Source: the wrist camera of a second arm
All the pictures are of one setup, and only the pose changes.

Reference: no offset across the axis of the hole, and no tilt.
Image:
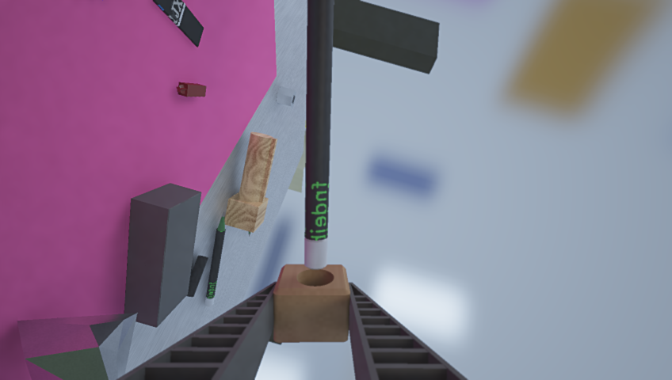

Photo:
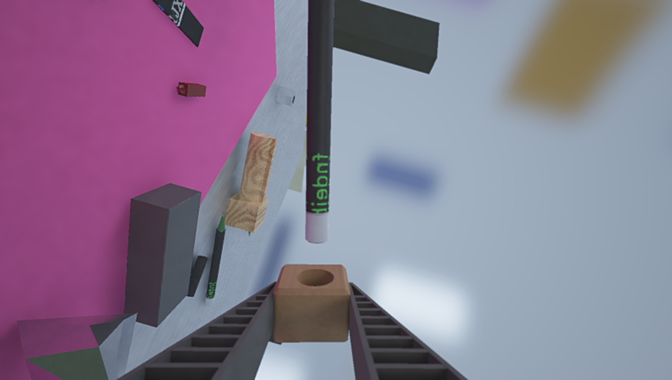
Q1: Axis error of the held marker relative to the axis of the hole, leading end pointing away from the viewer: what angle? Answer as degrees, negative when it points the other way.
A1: -0.7
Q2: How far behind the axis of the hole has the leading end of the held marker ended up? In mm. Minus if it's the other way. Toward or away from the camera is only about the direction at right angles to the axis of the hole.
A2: +1.0
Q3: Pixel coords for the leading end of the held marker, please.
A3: (316,240)
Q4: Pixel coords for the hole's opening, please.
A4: (315,277)
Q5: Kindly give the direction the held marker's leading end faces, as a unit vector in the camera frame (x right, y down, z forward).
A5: [-0.03, 0.99, 0.15]
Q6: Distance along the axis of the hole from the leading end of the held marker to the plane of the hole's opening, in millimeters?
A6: 18.7 mm
